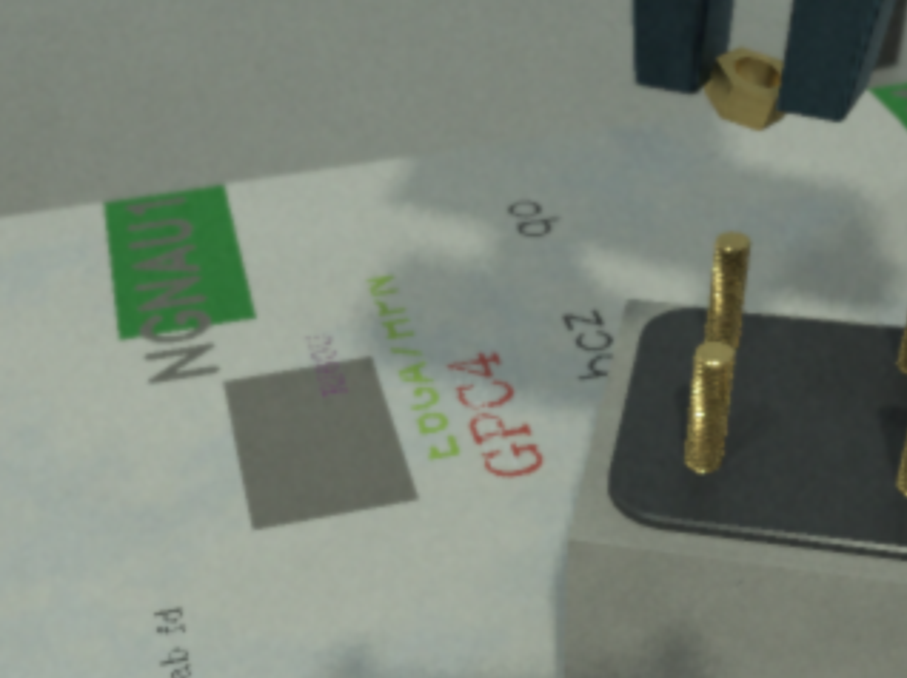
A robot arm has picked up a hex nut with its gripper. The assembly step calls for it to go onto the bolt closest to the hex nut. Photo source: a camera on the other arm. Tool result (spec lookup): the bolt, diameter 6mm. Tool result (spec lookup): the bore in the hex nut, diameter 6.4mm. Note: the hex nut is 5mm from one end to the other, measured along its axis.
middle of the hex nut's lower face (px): [743, 106]
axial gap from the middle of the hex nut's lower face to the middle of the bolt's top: 39 mm
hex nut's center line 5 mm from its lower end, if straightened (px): [747, 69]
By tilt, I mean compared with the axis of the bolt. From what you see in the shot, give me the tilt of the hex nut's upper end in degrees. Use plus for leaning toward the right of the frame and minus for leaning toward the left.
16°
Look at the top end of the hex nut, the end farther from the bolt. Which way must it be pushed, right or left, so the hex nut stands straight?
Left
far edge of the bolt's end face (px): [716, 340]
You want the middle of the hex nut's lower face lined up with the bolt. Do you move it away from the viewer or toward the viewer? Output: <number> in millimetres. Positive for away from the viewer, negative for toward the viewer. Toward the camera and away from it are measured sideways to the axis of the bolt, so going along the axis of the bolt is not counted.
0
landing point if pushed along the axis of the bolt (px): [715, 352]
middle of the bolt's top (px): [715, 352]
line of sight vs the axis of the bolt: 54°
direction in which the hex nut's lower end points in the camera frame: [-0.22, 0.61, 0.76]
